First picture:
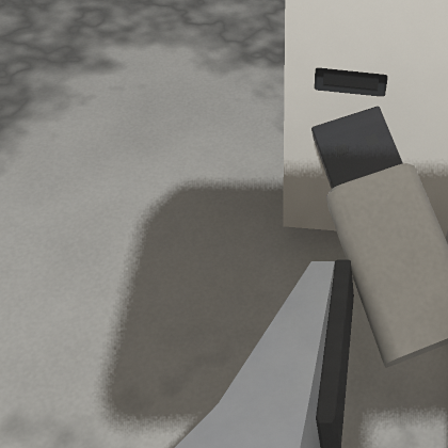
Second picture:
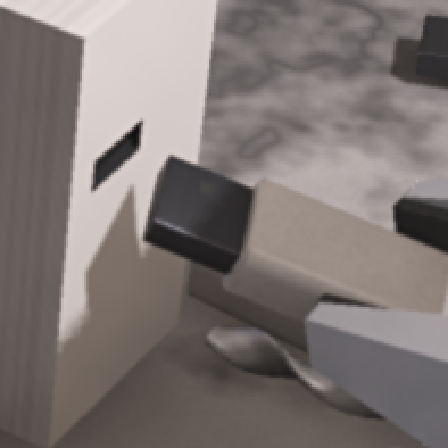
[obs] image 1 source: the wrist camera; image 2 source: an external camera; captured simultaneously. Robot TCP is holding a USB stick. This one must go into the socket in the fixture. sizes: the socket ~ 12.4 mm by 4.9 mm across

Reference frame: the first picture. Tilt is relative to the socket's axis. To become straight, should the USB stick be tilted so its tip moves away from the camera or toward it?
It should be tilted so its tip moves away from the camera.
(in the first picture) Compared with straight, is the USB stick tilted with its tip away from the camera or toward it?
It's tilted with its tip toward the camera.
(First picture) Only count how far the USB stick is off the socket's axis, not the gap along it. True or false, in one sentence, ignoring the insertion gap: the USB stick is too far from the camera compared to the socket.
True, it is too far from the camera.
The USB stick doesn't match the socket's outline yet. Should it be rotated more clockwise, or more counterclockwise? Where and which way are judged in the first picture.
It should be rotated more clockwise.
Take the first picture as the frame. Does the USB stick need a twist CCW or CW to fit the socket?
It needs a 9° twist CW.
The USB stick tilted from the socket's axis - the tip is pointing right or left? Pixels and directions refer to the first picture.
Left
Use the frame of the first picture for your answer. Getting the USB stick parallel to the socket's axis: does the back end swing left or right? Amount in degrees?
24° left
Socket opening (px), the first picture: (350, 82)
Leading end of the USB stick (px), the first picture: (345, 121)
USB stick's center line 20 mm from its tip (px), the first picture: (387, 228)
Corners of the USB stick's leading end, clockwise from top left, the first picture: (310, 126), (379, 104), (378, 116), (312, 138)
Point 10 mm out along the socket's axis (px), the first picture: (347, 120)
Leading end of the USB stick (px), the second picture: (155, 197)
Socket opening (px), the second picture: (117, 155)
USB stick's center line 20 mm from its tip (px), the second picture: (297, 255)
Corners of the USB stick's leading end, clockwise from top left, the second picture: (170, 152), (154, 220), (140, 241), (156, 174)
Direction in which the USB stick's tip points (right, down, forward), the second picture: [-0.92, -0.35, -0.17]
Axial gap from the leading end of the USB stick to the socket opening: 6 mm
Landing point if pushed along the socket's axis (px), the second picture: (113, 180)
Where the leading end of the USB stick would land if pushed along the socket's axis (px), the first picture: (347, 98)
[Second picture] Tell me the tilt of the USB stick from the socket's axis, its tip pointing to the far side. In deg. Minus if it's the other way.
-31
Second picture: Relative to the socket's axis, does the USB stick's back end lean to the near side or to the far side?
Far side
